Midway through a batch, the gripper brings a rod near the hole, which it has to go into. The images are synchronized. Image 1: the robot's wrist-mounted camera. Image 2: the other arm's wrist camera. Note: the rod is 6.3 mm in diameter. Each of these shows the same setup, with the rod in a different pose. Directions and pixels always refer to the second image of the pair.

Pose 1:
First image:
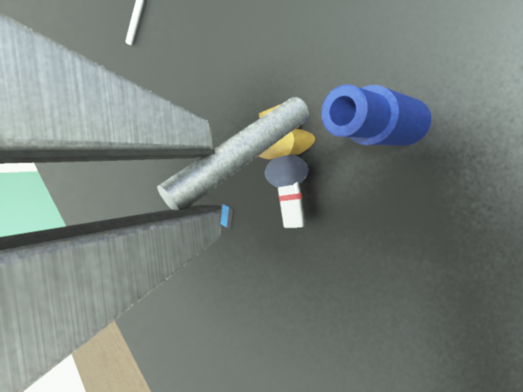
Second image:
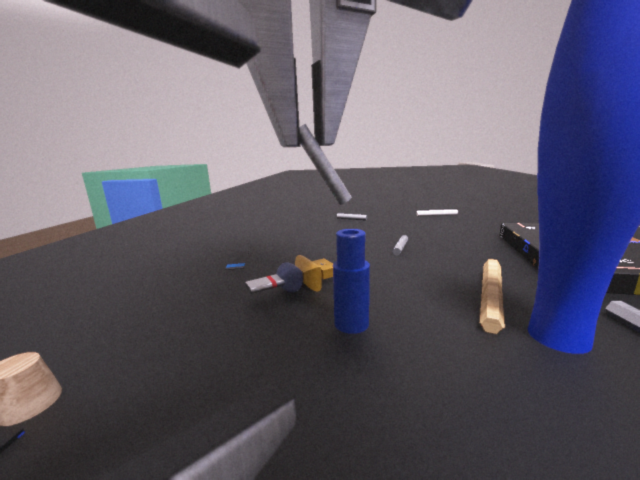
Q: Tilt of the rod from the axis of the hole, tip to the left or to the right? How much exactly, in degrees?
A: 30.7 degrees right
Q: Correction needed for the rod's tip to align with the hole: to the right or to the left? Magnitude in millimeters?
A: 2.1 mm right
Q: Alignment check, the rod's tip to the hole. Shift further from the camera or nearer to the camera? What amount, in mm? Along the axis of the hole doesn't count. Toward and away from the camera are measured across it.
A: 3.3 mm nearer
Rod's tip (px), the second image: (345, 200)
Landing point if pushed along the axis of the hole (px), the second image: (346, 230)

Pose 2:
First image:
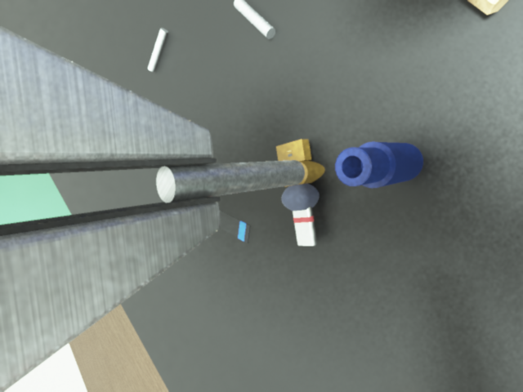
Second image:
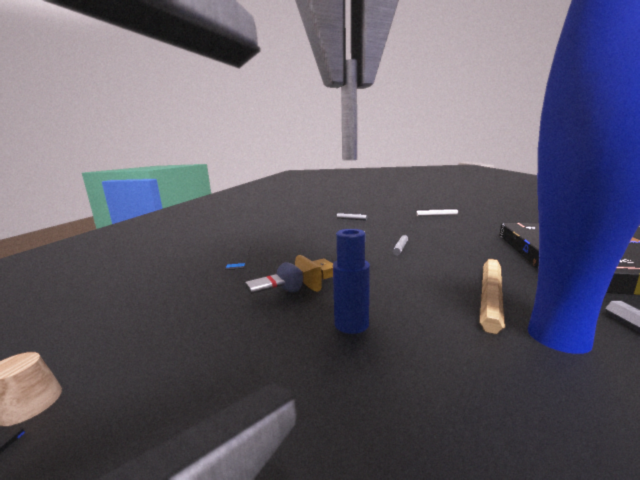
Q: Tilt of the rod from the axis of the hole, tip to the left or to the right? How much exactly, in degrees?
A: 0.0 degrees
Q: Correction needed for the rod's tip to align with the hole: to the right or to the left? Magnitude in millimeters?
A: 0.0 mm
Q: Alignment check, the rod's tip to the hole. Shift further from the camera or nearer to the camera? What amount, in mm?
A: 0.0 mm
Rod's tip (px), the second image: (349, 160)
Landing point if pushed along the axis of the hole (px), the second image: (350, 232)

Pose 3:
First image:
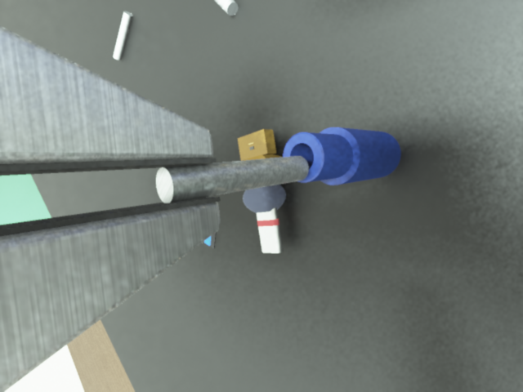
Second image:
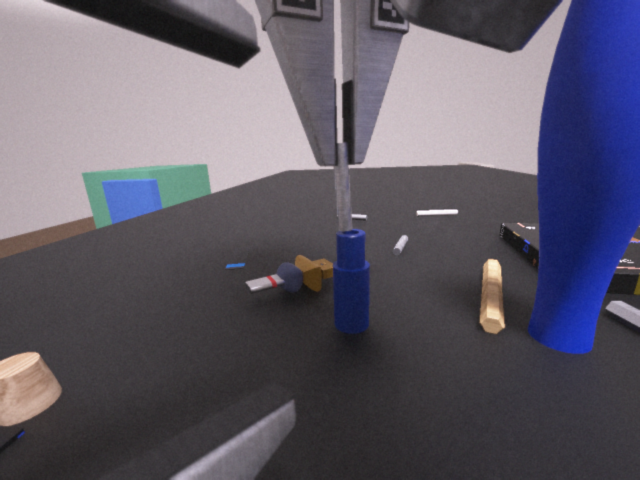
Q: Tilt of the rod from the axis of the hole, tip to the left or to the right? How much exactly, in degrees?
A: 3.0 degrees right
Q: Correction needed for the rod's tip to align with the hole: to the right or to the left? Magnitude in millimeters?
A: 2.3 mm right
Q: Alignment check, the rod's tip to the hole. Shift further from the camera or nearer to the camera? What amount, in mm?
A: 1.4 mm further
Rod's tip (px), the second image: (345, 229)
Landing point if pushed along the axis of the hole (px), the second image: (345, 233)

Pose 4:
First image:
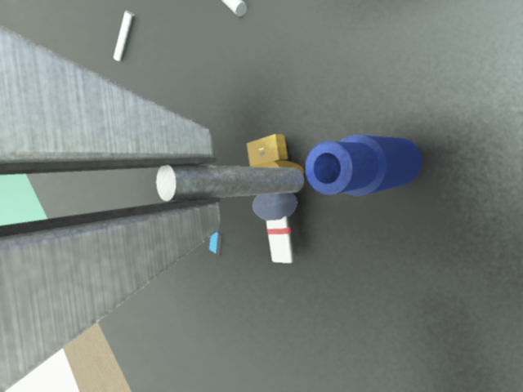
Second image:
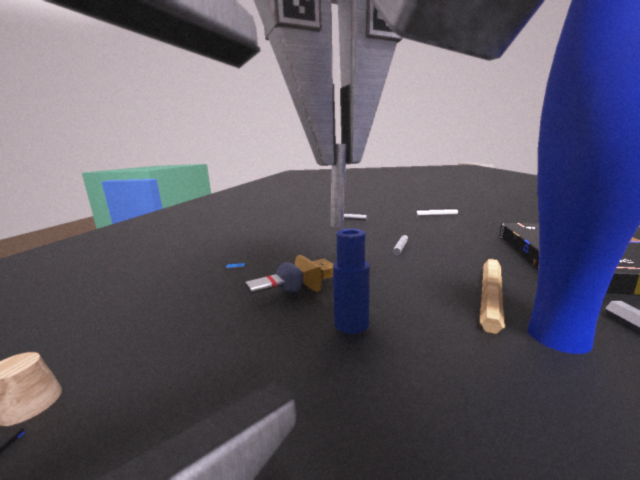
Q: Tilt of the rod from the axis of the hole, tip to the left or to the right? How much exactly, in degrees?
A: 3.3 degrees left
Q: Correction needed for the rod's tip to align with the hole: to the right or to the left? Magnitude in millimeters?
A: 6.3 mm right
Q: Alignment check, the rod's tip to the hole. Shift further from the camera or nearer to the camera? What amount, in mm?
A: 6.8 mm nearer
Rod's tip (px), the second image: (336, 225)
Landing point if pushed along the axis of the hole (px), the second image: (336, 228)

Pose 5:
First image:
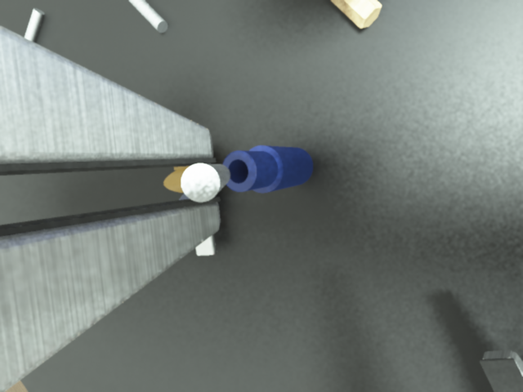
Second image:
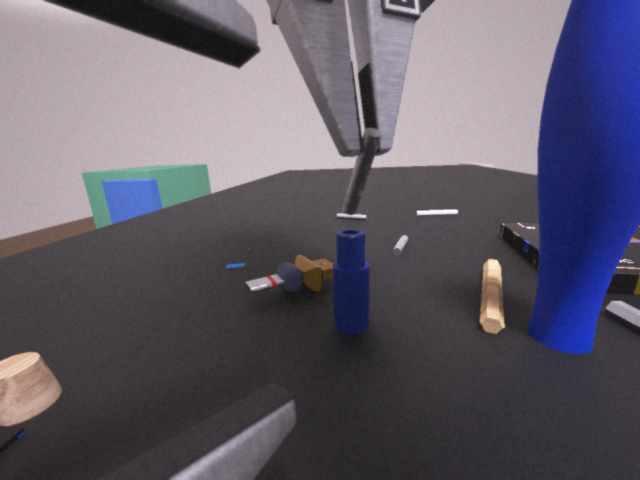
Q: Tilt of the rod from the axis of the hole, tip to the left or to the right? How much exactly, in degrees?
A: 13.8 degrees left
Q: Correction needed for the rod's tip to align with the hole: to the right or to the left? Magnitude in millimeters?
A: 0.5 mm right
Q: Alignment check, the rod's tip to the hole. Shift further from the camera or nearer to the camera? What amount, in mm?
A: 0.3 mm further
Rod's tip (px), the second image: (349, 210)
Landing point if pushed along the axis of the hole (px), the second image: (349, 232)
